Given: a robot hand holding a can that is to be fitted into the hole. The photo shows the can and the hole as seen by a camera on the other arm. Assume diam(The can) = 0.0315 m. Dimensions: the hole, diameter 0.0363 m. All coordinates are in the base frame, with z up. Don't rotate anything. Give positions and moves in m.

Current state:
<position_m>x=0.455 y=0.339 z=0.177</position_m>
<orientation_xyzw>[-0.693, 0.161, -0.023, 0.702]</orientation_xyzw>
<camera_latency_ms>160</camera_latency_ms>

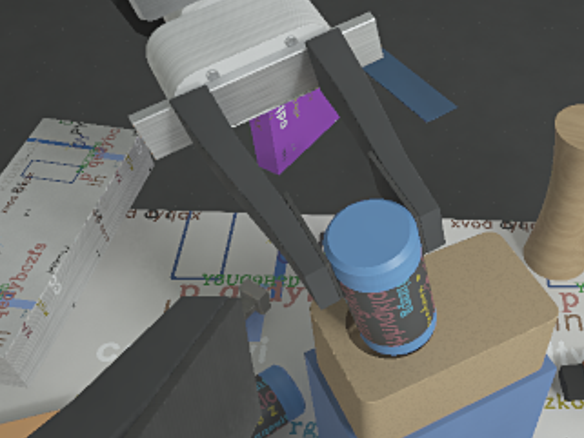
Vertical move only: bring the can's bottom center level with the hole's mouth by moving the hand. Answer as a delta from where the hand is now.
x=0.000 y=0.000 z=-0.003

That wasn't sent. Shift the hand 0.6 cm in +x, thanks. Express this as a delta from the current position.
x=0.006 y=0.000 z=0.000
